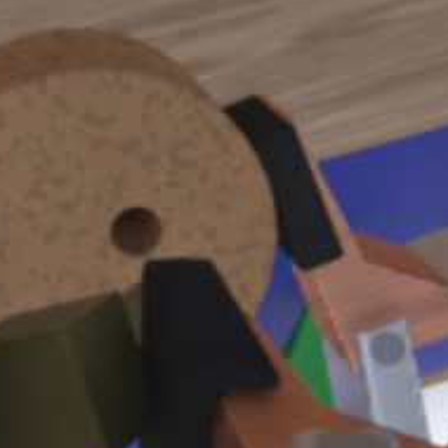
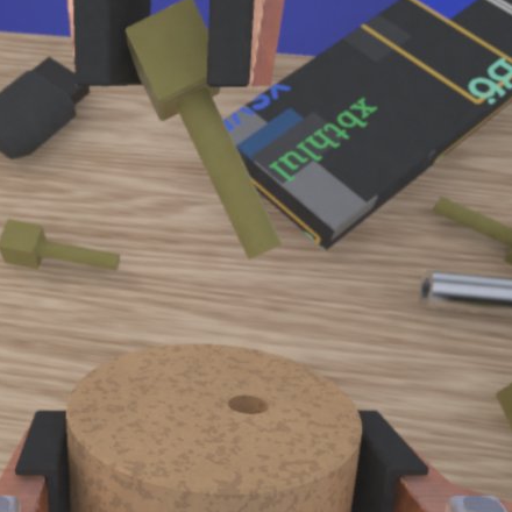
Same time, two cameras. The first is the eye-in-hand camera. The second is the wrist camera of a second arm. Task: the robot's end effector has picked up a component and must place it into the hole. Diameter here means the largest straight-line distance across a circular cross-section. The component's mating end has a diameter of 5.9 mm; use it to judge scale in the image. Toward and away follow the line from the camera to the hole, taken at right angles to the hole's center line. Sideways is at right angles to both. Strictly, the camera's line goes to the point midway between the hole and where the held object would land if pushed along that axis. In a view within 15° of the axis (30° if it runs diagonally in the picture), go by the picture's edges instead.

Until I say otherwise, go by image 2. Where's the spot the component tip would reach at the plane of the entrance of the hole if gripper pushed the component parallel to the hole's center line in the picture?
(255, 389)
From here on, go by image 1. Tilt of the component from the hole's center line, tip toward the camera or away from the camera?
away
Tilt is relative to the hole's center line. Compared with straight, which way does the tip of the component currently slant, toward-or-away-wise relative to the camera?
Away from the camera
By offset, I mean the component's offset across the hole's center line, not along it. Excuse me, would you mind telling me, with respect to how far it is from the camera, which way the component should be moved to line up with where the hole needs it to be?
Farther from the camera
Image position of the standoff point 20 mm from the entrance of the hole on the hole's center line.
(170, 302)
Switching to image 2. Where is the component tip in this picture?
(265, 252)
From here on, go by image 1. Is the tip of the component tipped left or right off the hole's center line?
right
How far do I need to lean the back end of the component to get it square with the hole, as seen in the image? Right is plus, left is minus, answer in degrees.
24°
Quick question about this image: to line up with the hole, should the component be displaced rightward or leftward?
It should be displaced leftward.
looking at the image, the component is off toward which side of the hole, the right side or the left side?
the right side
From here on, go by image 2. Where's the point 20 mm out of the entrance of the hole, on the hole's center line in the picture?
(256, 290)
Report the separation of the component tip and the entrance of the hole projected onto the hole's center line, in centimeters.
2.50 cm
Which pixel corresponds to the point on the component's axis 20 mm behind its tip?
(212, 140)
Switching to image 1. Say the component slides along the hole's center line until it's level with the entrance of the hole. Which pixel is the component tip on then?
(139, 197)
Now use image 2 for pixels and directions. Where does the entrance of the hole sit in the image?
(248, 402)
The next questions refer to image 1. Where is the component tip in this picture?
(183, 283)
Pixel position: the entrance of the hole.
(137, 232)
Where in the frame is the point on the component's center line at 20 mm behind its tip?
(117, 336)
